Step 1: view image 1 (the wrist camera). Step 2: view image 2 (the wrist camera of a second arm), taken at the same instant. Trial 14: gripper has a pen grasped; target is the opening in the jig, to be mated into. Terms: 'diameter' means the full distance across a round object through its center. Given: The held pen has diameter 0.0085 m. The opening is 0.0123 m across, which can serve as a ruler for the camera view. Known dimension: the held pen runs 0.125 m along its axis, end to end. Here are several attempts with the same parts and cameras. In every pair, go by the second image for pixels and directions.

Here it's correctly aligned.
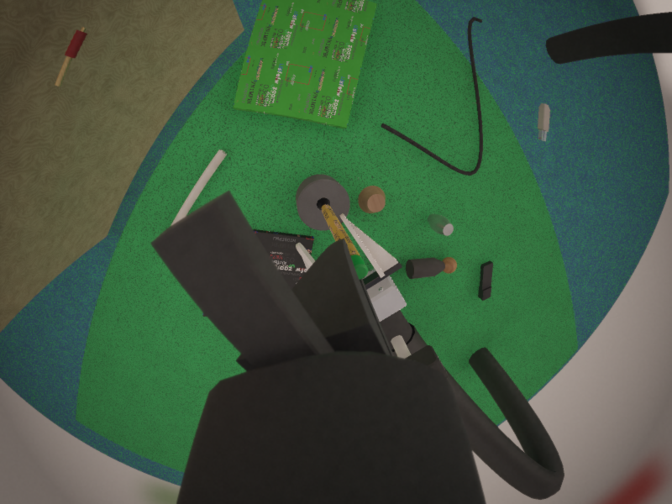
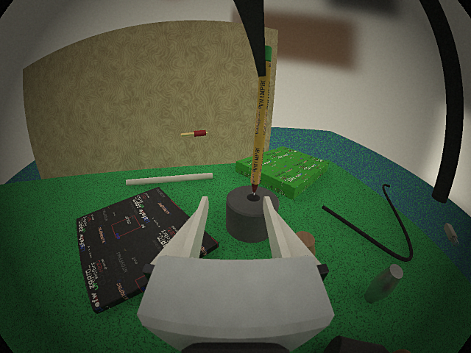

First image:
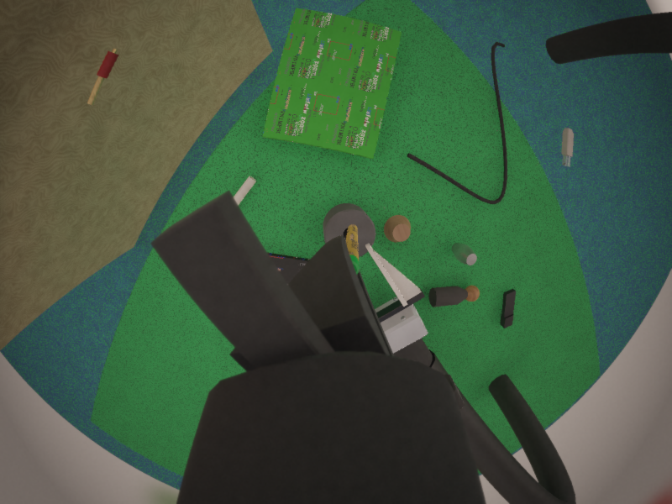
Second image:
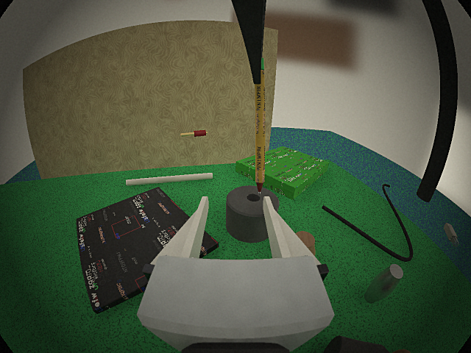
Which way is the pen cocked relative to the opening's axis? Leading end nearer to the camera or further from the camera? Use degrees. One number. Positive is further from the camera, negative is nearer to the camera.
-9
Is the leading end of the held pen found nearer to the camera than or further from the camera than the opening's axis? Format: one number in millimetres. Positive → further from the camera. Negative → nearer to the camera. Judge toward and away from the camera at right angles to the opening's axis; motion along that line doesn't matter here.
5
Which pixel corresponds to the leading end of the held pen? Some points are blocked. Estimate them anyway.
(259, 194)
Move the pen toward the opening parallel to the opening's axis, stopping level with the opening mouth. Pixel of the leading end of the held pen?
(259, 194)

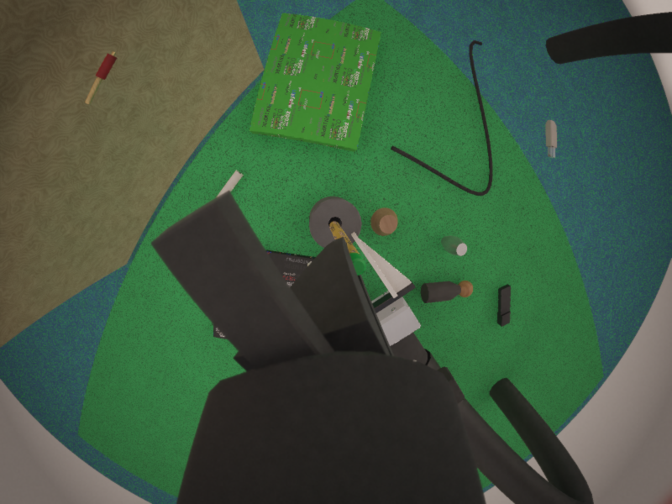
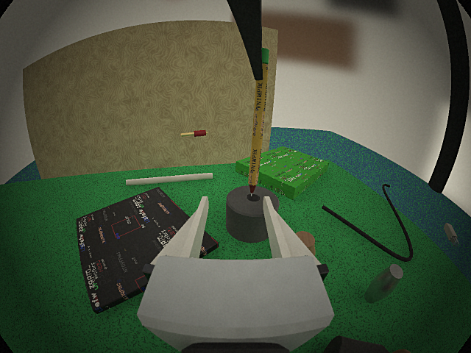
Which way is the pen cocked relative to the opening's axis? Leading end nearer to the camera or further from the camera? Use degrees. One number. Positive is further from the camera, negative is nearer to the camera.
0
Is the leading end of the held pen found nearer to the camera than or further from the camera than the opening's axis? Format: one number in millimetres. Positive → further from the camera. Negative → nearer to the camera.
1
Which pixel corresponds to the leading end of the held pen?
(251, 195)
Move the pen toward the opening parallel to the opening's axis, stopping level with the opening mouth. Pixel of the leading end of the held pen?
(251, 196)

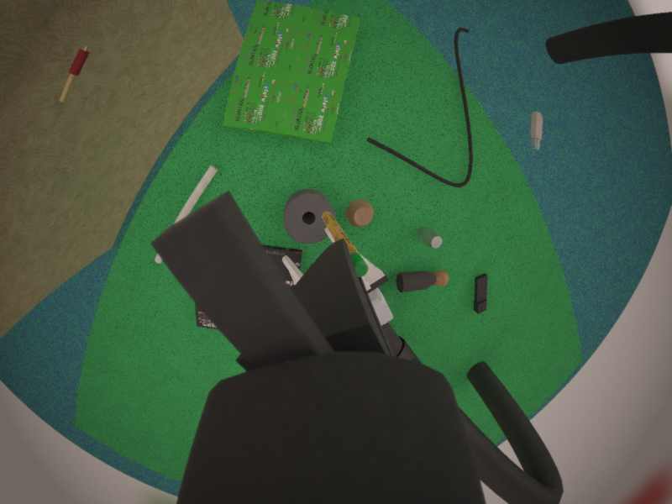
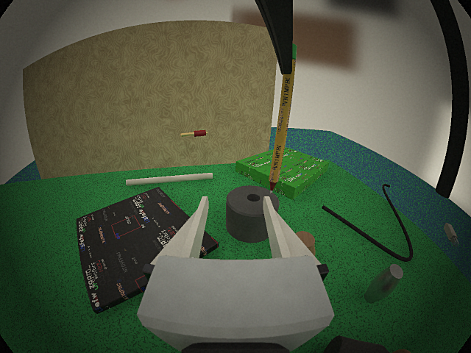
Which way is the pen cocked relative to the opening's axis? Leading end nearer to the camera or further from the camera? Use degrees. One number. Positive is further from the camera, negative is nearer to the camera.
0
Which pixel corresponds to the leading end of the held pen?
(271, 193)
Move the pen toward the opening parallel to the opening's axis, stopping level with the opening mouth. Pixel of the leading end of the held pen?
(269, 199)
